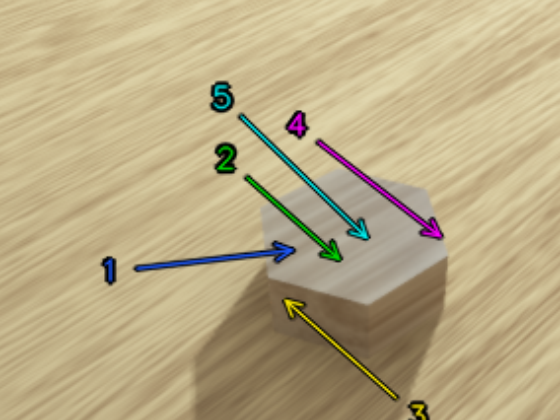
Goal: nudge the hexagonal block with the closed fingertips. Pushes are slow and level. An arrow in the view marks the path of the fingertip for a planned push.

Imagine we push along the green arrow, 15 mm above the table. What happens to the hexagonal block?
It slides, and turns counterclockwise by about 20° (seen from above).
